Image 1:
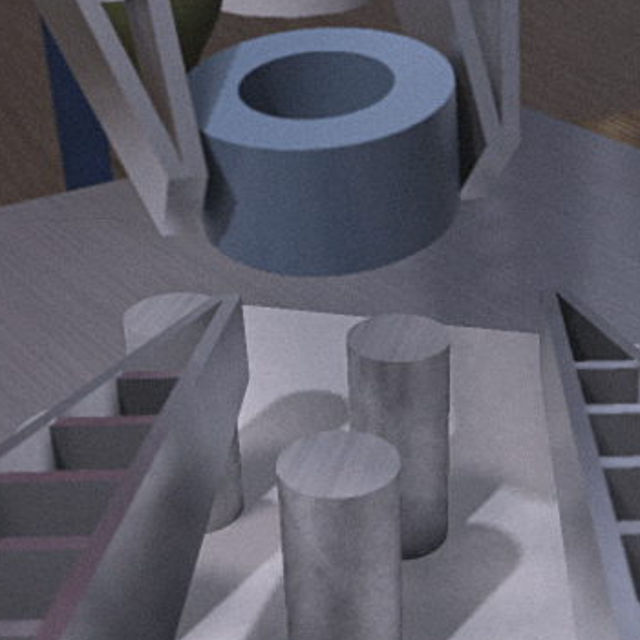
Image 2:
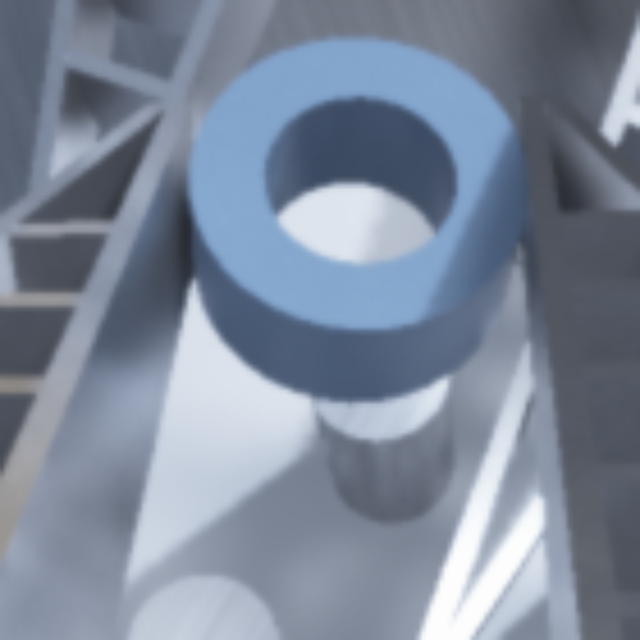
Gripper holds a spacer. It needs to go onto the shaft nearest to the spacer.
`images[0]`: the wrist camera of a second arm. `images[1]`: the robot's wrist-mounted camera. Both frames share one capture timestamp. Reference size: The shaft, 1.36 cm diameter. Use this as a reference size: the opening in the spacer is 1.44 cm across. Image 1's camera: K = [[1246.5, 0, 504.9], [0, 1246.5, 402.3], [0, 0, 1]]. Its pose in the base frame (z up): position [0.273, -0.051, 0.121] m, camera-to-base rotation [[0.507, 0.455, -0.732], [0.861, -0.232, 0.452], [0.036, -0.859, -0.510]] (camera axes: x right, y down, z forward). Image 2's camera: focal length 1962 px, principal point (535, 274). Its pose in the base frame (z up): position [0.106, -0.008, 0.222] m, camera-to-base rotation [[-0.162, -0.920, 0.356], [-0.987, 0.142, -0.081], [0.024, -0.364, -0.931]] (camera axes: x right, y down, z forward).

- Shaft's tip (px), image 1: (338, 462)
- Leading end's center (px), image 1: (331, 207)
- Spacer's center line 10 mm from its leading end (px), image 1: (320, 113)
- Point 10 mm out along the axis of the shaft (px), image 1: (335, 384)
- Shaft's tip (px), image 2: (377, 371)
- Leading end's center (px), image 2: (352, 261)
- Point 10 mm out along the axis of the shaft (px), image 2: (372, 335)
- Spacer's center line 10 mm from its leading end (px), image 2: (359, 198)
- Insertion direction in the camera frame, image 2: [-0.02, 0.36, 0.93]
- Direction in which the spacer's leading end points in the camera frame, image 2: [-0.13, 0.47, 0.87]
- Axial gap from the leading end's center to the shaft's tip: 29.7 mm
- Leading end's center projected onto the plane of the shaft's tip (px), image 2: (372, 377)
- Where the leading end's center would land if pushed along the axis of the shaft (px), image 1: (341, 458)

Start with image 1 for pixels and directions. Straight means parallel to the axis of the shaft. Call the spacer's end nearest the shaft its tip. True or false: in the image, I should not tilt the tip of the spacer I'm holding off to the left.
False

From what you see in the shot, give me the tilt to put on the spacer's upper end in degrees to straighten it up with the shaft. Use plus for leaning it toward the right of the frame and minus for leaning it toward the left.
4°

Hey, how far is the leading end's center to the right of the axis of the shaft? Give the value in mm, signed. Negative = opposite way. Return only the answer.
+0.3

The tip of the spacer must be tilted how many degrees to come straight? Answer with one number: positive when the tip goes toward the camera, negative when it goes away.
+8°

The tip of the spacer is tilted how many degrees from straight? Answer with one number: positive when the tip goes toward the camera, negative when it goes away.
-8°

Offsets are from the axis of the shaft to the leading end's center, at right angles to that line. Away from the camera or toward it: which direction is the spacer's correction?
Toward the camera.

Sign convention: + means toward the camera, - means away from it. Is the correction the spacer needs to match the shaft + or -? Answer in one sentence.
The correction is +.
